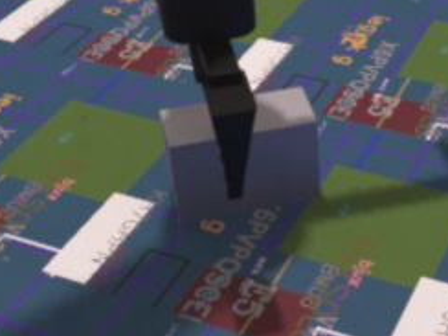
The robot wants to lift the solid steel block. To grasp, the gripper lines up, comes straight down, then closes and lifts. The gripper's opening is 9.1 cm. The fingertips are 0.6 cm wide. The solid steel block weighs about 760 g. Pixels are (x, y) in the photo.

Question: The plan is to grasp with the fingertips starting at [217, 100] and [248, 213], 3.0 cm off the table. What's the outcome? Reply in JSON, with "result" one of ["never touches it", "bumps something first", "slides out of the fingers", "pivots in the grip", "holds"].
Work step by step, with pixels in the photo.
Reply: Way in: clear.
The fingers overlap it by 1.6 cm from their tips.
Width at the pads: 3.0 cm
Once gripped, the pads press on it head-on.
Weight: about 760 g
Center of mass: [241, 155], 0.5 cm horizontally from the middle of where it's gripped
The pads can hold that.
Answer: {"result": "holds"}
